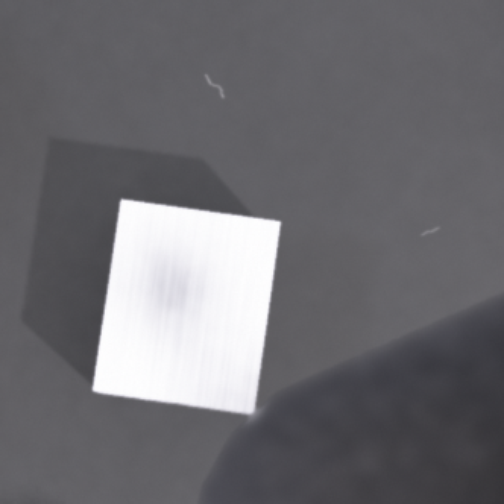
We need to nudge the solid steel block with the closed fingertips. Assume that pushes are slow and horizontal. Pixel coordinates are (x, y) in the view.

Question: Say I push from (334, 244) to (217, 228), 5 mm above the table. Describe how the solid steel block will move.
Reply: It slides, and turns counterclockwise by about 35° (seen from above).
